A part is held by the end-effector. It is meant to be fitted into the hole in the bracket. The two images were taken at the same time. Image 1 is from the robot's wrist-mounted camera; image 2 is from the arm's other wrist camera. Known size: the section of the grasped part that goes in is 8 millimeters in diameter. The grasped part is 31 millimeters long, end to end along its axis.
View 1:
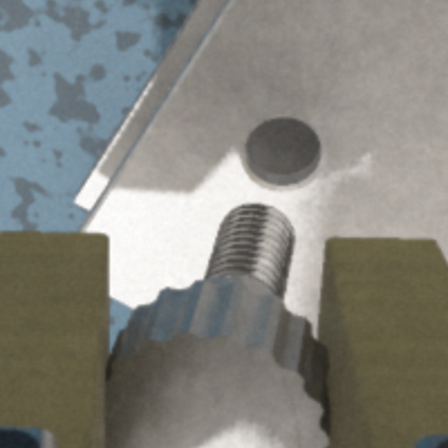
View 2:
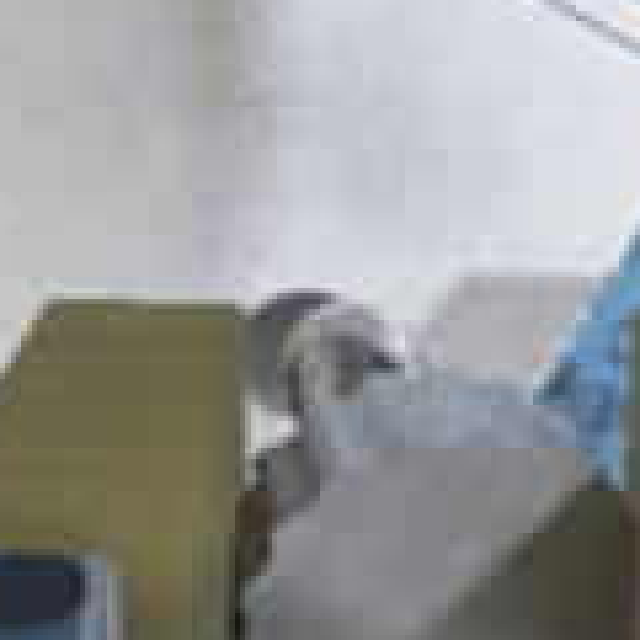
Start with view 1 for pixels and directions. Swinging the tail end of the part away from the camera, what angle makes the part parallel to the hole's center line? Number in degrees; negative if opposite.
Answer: -0.6

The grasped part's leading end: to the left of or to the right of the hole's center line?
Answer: left

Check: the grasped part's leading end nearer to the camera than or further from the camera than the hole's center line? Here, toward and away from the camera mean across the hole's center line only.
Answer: further

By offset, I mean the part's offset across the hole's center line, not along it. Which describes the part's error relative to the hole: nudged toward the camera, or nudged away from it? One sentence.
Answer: It's nudged away from the camera.

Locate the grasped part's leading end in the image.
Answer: (257, 234)

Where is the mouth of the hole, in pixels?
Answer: (283, 154)

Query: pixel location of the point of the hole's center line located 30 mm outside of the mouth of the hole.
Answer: (290, 311)

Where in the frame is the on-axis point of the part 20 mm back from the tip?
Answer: (228, 350)

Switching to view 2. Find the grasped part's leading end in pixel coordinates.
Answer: (349, 363)

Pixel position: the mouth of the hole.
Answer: (303, 359)

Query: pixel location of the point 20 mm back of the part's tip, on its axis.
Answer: (409, 522)

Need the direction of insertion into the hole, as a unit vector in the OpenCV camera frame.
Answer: [-0.09, -0.31, 0.95]

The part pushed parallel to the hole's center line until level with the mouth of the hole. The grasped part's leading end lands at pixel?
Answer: (346, 294)

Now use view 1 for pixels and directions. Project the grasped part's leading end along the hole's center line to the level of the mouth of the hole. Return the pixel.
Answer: (257, 187)

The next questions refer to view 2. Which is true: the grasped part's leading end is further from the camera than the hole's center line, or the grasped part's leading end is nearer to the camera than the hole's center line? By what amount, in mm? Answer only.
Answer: 4.1 mm nearer

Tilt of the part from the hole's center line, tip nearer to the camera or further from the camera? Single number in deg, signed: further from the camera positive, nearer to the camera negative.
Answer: 1.0
